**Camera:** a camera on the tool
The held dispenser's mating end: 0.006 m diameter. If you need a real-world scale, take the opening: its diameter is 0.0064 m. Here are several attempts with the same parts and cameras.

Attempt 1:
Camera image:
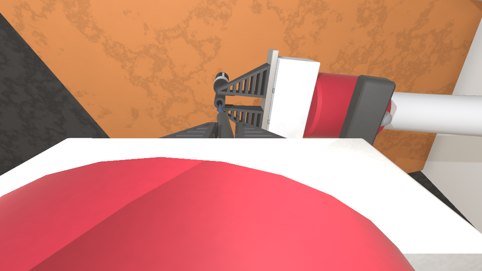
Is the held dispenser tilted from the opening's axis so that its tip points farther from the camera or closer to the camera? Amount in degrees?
6 degrees farther
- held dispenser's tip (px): [220, 104]

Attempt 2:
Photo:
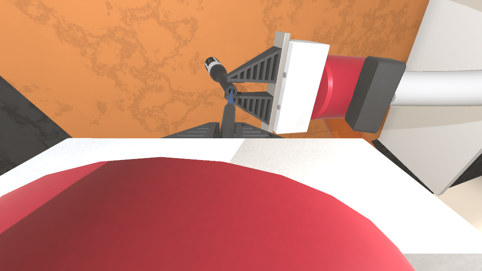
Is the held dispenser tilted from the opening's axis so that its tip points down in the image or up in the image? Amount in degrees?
0 degrees
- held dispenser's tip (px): [232, 88]
